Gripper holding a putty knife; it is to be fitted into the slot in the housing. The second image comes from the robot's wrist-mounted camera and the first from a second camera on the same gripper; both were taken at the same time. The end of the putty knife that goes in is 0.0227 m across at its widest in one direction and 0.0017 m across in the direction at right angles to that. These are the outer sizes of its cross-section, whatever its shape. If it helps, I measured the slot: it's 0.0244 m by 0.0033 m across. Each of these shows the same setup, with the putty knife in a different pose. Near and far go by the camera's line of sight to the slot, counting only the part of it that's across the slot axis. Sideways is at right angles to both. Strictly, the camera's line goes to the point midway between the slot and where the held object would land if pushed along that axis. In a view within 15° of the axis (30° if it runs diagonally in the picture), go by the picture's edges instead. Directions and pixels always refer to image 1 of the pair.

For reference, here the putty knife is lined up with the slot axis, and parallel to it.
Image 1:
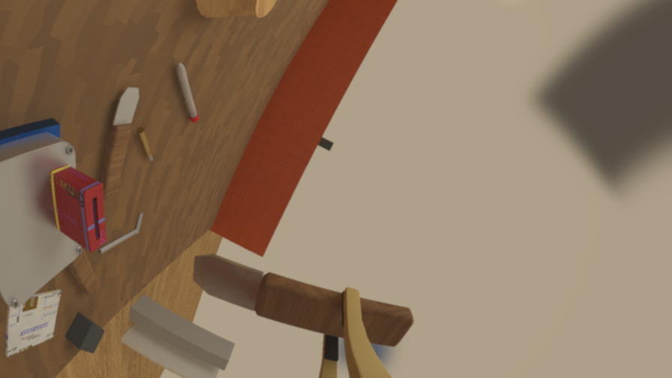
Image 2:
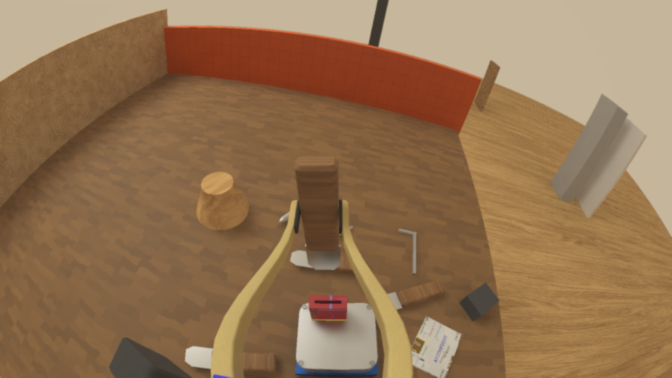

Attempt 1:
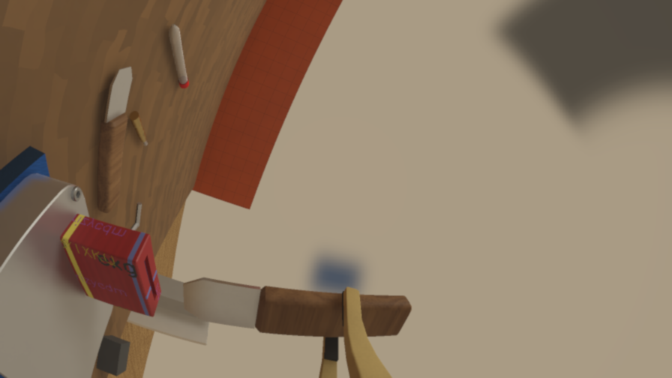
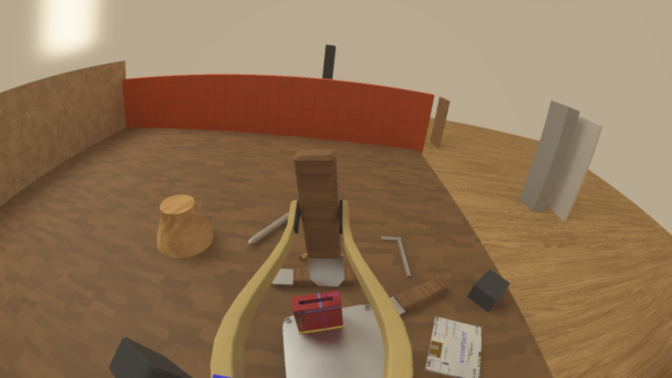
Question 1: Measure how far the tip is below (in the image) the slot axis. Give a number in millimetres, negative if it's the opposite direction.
+3.4
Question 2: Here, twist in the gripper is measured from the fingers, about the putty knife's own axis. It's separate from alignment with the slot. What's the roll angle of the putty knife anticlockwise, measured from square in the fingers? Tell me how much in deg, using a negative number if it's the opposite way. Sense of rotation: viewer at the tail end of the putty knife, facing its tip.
-4
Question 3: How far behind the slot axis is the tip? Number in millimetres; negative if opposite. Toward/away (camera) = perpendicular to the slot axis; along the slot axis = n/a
+9.6
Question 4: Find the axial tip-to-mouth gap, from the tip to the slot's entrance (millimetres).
11.9 mm

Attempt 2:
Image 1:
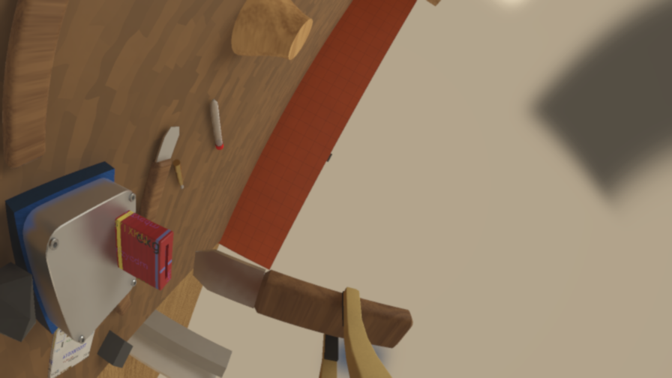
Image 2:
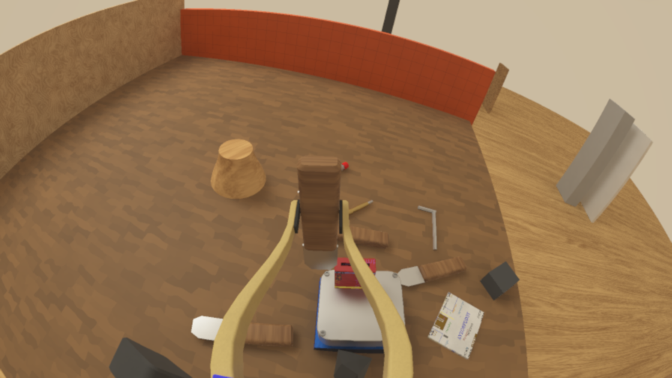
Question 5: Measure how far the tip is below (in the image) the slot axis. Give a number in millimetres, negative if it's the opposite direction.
-5.4
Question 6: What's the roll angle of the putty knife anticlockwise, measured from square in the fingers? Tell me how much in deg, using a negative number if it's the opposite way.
0
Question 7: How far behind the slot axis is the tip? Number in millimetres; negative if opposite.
-33.5
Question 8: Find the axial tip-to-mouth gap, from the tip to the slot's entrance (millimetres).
26.0 mm

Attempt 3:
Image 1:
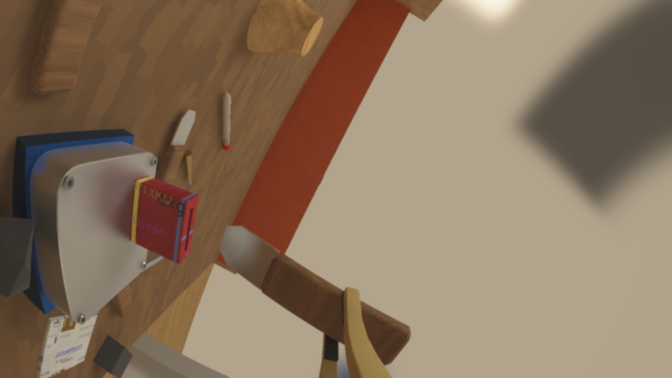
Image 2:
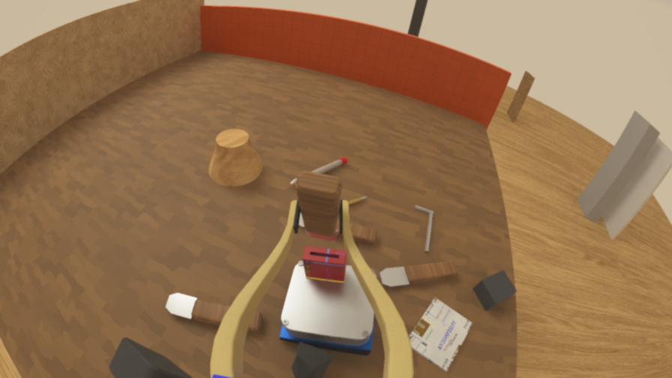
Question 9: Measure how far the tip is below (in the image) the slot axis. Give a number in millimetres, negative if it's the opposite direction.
-3.1
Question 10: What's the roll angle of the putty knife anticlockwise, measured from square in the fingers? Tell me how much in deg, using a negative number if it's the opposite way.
-11
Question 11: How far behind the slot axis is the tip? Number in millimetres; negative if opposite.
+1.3
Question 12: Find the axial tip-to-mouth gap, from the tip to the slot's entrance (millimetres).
18.3 mm

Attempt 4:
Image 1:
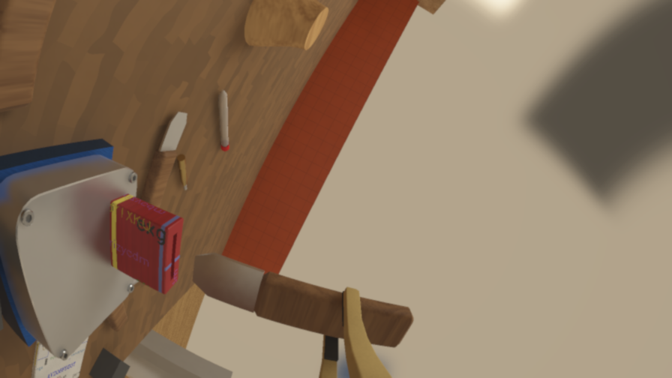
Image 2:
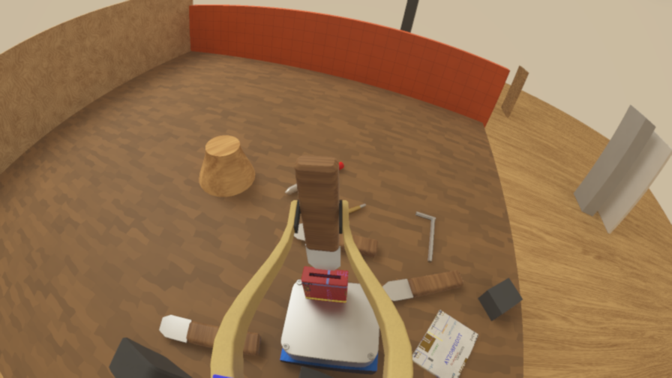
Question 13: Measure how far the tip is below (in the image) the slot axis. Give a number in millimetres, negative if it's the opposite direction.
+0.7
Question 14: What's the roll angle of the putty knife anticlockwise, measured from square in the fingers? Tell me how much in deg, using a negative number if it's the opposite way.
-6
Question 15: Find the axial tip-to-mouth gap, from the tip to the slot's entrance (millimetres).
10.9 mm
